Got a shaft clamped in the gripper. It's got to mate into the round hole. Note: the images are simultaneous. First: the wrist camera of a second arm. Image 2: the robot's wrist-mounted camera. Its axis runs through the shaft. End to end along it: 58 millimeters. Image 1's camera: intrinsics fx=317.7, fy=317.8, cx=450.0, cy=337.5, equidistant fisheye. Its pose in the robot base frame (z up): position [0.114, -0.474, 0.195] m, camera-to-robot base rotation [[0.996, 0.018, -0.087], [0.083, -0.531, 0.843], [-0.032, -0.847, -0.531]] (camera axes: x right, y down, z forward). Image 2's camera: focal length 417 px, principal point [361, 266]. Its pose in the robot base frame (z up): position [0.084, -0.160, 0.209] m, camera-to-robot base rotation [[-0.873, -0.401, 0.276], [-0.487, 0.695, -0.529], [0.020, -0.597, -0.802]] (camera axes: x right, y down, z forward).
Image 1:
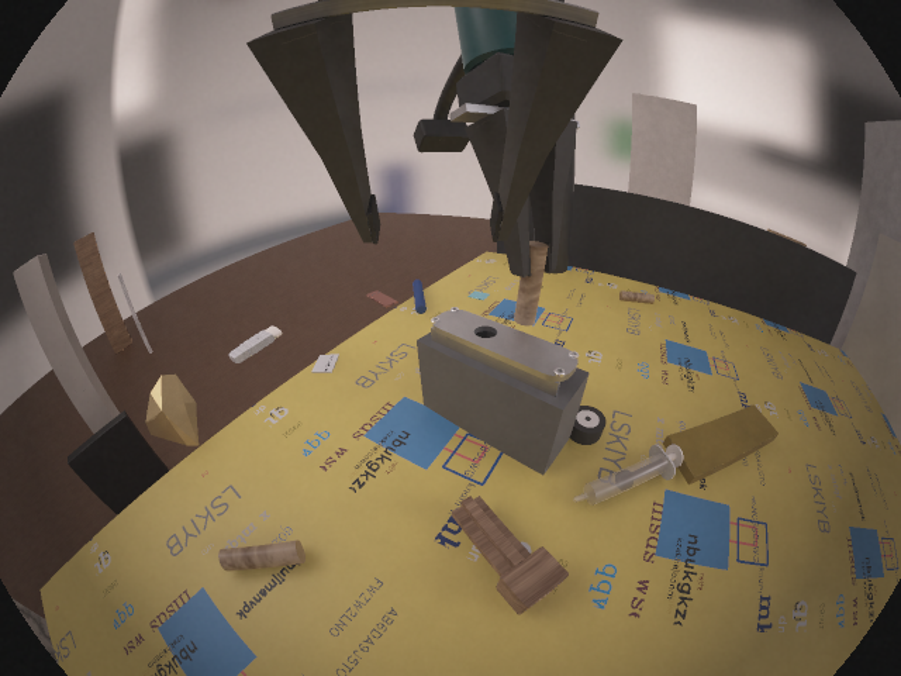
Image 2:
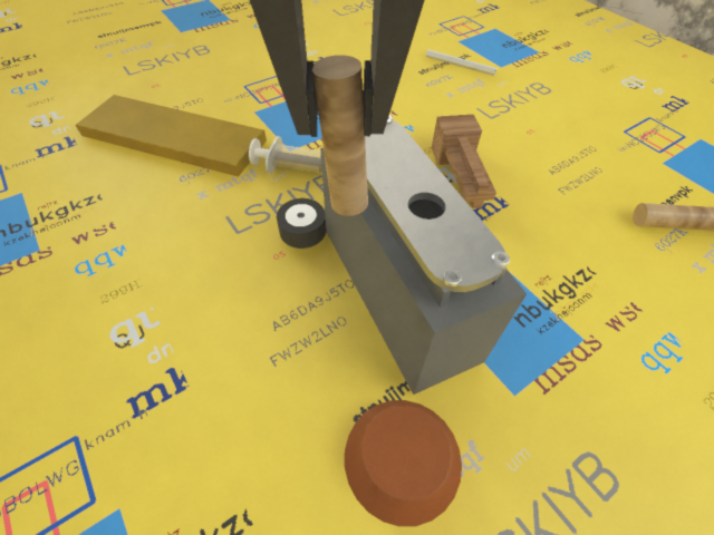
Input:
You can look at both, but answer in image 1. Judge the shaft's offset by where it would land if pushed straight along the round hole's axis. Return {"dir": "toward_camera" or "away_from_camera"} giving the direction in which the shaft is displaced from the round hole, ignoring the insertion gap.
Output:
{"dir": "away_from_camera"}
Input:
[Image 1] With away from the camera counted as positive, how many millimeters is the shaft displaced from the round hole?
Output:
18.6 mm
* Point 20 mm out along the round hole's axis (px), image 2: [434, 168]
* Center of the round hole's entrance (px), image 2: [426, 205]
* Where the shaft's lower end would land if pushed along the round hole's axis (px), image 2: [349, 204]
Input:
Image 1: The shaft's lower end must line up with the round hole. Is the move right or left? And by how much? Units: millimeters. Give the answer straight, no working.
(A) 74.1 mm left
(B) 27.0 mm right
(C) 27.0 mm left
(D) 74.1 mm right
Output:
C
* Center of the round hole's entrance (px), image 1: [485, 331]
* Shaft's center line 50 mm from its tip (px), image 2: [339, 90]
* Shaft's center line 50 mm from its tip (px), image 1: [534, 255]
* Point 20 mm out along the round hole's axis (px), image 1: [486, 305]
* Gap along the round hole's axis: 0.7 mm
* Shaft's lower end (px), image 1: [524, 320]
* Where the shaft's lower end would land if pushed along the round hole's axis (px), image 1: [524, 321]
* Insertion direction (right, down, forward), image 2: [-0.02, 0.60, 0.80]
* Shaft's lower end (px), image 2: [349, 202]
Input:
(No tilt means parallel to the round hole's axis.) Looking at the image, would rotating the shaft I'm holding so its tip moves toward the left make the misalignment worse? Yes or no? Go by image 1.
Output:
Yes
